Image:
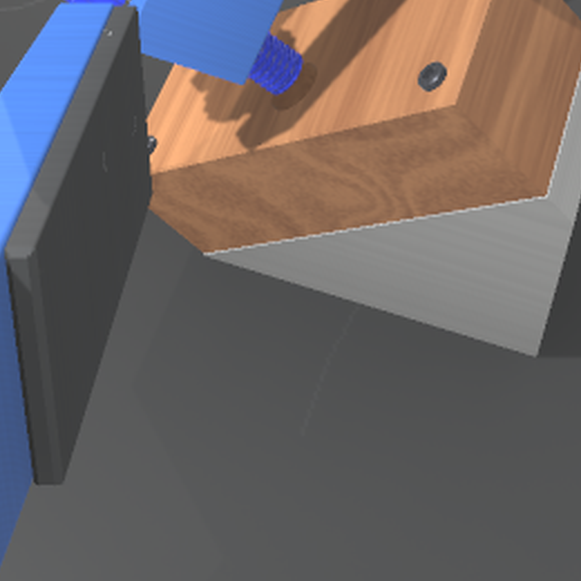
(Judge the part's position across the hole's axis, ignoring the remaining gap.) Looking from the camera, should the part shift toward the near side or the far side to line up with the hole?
Near side

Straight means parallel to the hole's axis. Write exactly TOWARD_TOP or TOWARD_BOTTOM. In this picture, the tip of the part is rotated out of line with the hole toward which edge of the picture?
TOWARD_TOP
